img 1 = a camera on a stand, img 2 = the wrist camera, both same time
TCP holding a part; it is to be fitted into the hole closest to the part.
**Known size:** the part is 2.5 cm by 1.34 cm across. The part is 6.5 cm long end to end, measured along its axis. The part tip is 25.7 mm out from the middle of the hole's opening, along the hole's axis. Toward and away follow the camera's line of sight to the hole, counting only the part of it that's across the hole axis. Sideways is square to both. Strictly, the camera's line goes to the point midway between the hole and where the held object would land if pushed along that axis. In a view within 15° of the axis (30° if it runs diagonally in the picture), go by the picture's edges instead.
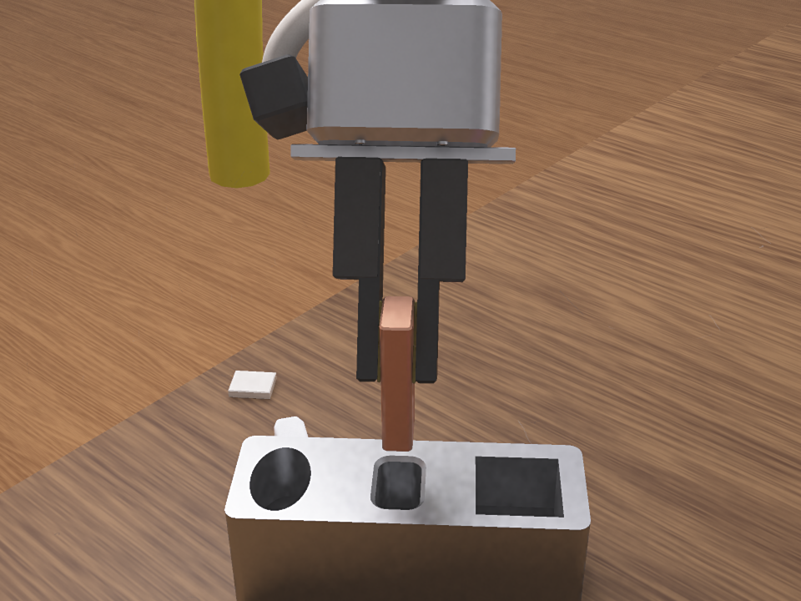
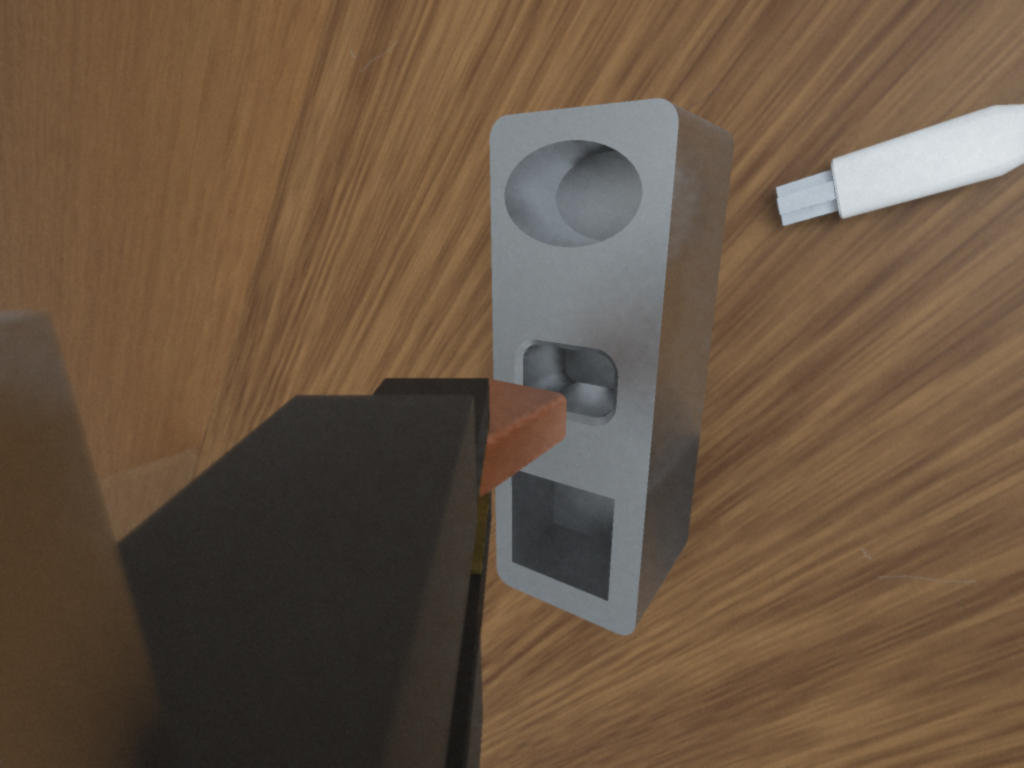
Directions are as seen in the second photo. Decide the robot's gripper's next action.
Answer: It's lined up and straight, so push it straight in.

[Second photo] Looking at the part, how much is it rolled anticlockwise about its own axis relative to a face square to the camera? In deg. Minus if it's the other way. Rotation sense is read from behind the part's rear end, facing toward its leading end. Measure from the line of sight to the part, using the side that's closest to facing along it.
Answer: -35.0

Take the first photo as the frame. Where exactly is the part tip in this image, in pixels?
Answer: x=398, y=434

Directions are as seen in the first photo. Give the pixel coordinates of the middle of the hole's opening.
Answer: x=398, y=481

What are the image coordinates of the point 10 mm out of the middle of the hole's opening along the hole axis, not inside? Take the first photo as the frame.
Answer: x=398, y=465

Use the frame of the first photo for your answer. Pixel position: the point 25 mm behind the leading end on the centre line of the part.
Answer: x=398, y=389

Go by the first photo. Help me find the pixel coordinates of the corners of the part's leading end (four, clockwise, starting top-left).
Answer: x=387, y=417, x=413, y=417, x=410, y=451, x=383, y=450

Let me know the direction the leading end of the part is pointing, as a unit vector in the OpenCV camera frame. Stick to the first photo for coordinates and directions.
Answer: [0.01, 0.84, 0.54]

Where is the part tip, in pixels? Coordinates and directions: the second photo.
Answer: x=526, y=408

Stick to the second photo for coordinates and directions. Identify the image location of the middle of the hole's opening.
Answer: x=563, y=382

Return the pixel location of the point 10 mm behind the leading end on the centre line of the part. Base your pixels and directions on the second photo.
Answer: x=505, y=420

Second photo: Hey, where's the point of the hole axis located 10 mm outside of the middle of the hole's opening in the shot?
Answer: x=546, y=390

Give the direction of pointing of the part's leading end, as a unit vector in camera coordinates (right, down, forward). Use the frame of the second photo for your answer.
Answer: [0.55, -0.27, 0.79]

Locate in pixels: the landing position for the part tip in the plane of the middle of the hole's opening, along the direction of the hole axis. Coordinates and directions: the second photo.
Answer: x=571, y=383

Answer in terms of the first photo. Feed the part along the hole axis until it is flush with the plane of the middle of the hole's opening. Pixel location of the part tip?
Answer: x=399, y=477

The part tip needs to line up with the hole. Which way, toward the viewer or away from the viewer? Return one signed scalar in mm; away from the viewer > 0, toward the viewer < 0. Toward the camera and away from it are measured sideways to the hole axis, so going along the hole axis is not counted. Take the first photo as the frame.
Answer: -3

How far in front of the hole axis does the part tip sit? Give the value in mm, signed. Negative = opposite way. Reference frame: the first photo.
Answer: -3
